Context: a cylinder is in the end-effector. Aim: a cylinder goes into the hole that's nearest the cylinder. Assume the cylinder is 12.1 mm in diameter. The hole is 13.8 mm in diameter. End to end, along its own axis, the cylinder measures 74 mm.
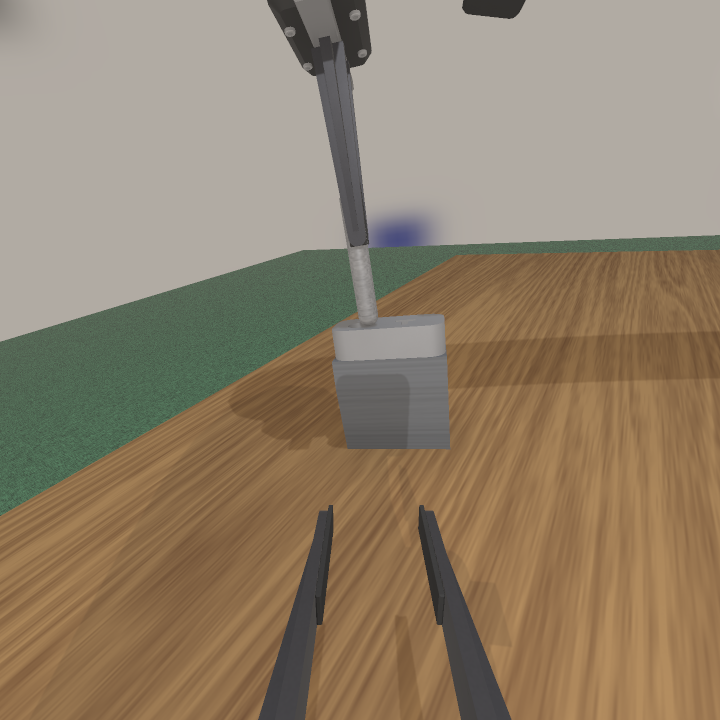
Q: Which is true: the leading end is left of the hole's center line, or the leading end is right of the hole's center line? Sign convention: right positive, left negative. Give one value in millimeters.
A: 6.9
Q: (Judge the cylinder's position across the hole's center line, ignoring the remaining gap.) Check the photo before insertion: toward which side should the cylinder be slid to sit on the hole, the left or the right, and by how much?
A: The left, 6.9 mm
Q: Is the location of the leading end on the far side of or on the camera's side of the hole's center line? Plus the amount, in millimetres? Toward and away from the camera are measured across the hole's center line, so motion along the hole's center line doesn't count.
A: Unclear from this view: probably between 8.0 mm to the camera's side and 5.0 mm to the far side. I'd look again from closer, or from another side.
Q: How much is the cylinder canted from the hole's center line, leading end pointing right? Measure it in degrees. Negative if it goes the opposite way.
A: 3
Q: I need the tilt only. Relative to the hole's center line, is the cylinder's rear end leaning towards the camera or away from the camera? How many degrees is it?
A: Away, 1°
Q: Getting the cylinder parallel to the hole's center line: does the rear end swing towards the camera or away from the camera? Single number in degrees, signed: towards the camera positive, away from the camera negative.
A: 1
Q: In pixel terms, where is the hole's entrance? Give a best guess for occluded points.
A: (358, 325)
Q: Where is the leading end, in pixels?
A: (369, 325)
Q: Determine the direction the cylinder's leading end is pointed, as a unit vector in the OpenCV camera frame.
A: [0.16, 0.94, 0.30]
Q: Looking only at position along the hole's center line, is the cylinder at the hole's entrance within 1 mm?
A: Yes
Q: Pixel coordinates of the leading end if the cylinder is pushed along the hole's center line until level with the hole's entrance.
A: (369, 325)
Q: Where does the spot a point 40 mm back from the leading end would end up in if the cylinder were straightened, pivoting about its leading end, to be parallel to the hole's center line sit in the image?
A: (362, 258)
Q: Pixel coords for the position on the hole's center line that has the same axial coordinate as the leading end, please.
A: (358, 324)
